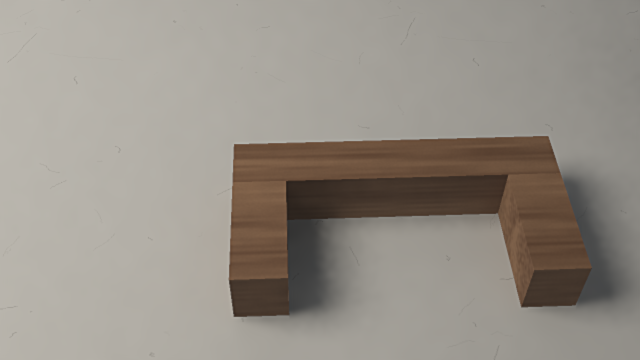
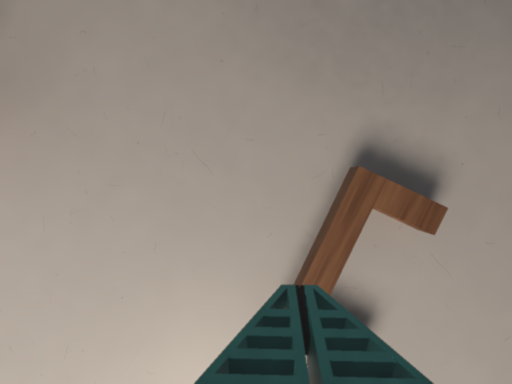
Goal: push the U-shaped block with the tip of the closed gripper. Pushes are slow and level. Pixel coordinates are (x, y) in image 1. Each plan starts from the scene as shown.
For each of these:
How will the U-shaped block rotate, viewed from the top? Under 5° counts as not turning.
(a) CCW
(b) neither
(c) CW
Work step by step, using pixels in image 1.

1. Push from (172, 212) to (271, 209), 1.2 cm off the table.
Center of mass: (396, 204)
The line of the push goes through the center of mass.
That leaves almost no lever to turn it.
Answer: b

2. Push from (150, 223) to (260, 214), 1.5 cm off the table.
Center of mass: (396, 204)
Looking along the push, its line passes 0.1 cm right of the center of mass.
That leaves almost no lever to turn it.
Answer: b
